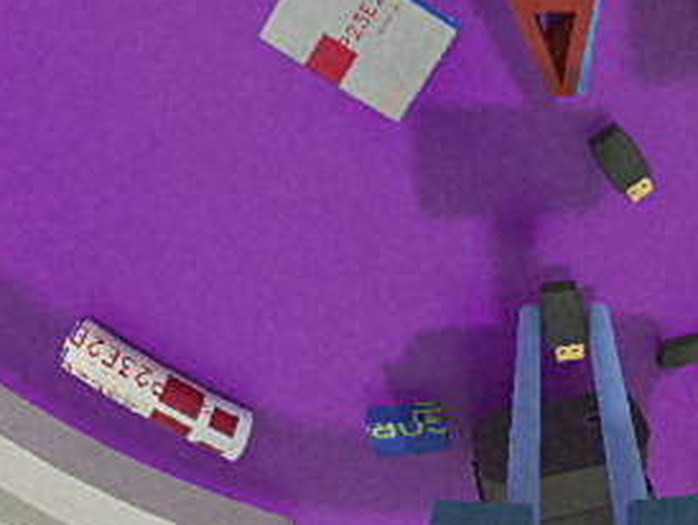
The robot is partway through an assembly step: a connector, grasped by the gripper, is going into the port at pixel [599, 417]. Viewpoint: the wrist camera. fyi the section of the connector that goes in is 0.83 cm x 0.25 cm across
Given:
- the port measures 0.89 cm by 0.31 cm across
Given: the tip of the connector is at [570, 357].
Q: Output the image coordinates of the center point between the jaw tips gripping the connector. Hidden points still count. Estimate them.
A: [563, 315]
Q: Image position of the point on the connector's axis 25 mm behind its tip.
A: [558, 288]
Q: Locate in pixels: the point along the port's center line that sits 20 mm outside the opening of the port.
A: [599, 378]
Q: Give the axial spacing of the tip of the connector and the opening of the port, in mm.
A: 27.5 mm
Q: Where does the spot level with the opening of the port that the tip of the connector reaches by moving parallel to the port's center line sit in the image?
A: [572, 412]
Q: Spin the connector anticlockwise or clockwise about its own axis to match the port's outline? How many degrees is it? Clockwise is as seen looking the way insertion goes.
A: Unclear from this view: somewhere between 0 degrees and 31 degrees anticlockwise. A closer look or another angle would help.
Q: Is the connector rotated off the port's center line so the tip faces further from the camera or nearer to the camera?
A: nearer
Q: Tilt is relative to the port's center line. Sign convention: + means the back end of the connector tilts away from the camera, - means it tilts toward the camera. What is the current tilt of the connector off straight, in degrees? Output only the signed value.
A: +8
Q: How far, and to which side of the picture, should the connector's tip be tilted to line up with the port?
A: 7° to the left
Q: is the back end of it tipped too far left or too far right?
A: left
